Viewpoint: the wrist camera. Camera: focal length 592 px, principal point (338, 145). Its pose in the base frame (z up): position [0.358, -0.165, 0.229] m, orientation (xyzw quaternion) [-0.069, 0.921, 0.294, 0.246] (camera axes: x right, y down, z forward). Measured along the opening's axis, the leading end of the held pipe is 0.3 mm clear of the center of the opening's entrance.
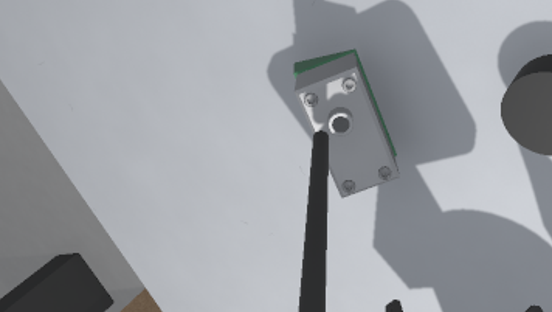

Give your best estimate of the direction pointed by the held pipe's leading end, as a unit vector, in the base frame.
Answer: [0.49, 0.19, -0.85]
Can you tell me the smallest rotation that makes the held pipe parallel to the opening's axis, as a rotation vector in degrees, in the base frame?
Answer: [2, -1, 1]
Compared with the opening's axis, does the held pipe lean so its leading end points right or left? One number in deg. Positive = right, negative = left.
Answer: 1
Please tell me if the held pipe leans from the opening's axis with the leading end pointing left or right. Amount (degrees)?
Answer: right, 1°
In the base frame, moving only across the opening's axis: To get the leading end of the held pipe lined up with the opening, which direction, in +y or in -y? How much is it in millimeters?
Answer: -y, 5.4 mm
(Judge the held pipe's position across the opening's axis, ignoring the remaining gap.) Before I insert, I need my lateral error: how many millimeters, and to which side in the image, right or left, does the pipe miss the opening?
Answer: 8.3 mm, left
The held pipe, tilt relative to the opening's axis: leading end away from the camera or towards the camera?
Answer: towards
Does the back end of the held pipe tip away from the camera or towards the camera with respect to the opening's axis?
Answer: away
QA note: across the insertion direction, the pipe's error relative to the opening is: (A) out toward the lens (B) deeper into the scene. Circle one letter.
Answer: B
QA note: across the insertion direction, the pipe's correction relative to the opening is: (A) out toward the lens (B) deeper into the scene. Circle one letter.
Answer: A
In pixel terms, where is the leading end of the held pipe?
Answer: (321, 138)
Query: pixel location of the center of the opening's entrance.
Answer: (340, 124)
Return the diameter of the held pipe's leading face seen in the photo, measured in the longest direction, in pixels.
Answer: 16 px
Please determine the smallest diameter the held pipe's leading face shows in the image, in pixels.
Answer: 15 px
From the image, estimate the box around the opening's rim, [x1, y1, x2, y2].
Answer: [332, 116, 349, 133]
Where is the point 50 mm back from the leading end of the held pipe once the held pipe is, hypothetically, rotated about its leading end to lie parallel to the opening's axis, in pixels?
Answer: (319, 192)
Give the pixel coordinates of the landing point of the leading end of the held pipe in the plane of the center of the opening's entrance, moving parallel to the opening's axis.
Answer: (321, 137)
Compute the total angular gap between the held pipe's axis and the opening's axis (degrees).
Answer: 2°
